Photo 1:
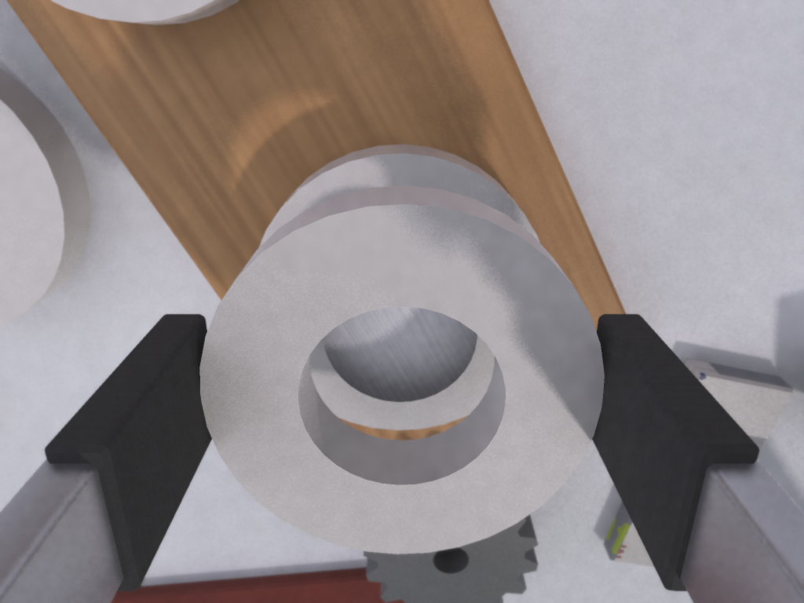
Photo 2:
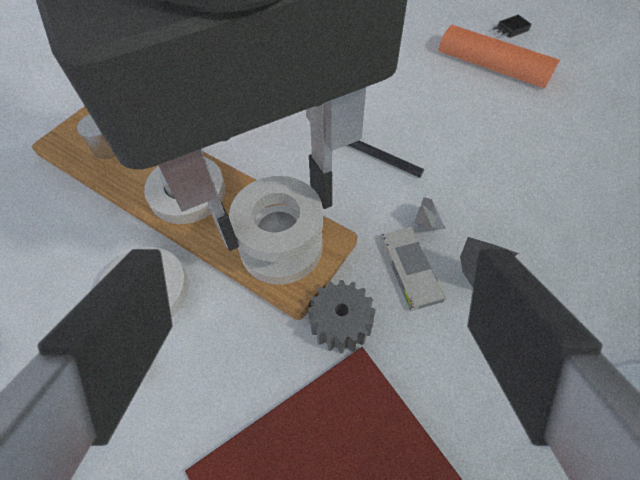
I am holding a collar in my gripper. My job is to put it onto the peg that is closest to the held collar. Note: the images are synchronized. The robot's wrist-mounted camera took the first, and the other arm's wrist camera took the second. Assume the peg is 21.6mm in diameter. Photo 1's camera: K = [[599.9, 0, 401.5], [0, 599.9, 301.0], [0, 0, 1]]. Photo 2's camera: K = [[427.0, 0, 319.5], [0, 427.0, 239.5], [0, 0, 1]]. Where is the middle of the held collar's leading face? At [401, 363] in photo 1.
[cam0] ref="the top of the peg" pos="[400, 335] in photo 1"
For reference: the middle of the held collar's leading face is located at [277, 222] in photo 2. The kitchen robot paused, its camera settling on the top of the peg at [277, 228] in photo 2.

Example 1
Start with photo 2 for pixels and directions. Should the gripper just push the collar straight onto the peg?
Yes. It's lined up and straight, so slide it straight on.
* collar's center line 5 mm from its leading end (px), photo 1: [401, 383]
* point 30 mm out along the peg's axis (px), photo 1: [398, 477]
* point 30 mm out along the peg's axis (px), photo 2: [271, 193]
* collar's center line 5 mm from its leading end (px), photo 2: [276, 216]
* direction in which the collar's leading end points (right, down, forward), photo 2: [0.02, 0.53, 0.85]
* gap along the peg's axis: 6 mm
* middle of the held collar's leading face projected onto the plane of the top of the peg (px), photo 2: [279, 229]
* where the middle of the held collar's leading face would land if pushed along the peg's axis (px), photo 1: [402, 341]
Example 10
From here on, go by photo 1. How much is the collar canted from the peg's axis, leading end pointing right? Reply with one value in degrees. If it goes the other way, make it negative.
0
